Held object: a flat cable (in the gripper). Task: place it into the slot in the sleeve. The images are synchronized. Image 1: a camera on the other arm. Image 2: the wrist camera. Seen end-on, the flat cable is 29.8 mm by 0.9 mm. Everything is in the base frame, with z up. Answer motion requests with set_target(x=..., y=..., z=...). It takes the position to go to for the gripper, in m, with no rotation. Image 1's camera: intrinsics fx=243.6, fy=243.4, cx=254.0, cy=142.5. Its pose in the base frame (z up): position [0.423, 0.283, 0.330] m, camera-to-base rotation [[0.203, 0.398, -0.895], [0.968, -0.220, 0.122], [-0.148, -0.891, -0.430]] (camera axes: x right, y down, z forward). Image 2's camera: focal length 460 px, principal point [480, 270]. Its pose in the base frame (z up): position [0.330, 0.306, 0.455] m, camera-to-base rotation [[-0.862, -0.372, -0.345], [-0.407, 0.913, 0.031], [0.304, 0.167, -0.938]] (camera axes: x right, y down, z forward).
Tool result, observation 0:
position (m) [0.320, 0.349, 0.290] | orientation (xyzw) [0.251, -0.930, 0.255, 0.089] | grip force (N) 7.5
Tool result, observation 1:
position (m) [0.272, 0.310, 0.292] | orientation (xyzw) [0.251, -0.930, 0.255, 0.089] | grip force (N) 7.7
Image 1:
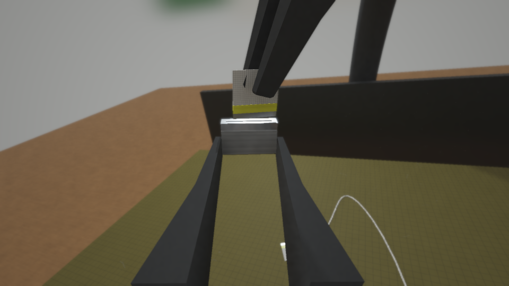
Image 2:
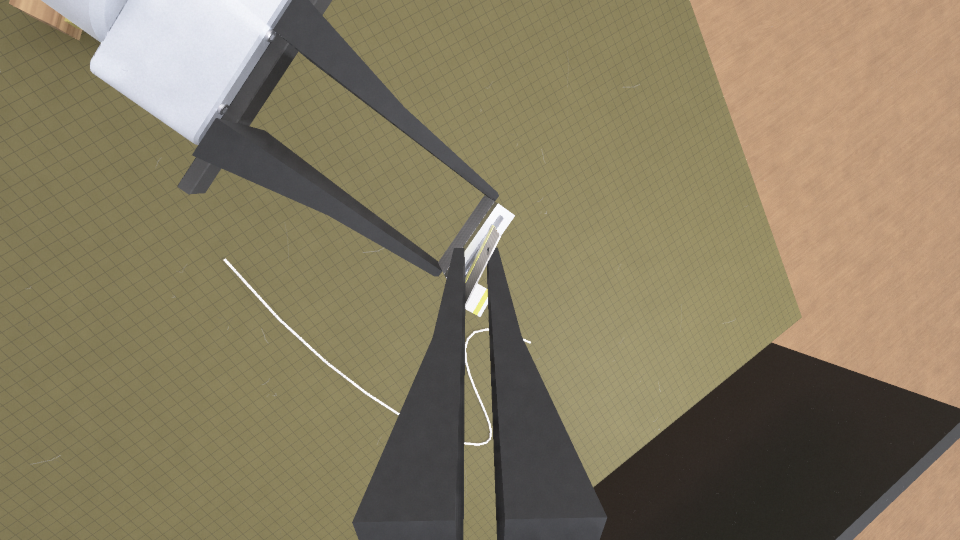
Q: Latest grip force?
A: 7.7 N

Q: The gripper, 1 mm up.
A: set_target(x=0.272, y=0.310, z=0.293)

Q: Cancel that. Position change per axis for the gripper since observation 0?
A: [-0.048, -0.039, 0.002]
